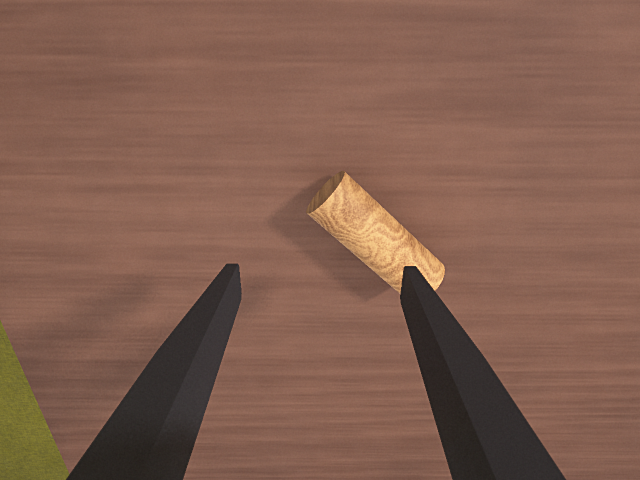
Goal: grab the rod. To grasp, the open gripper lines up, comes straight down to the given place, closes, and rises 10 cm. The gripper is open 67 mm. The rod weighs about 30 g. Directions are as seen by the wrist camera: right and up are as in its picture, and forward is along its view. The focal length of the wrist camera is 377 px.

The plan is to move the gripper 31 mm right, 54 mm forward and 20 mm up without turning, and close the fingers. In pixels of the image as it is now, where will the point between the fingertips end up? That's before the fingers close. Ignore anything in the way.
[375, 234]

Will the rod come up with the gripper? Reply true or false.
true

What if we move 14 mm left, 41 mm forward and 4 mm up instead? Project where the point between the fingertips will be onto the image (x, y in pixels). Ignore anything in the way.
[294, 265]

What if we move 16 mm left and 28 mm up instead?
[282, 214]
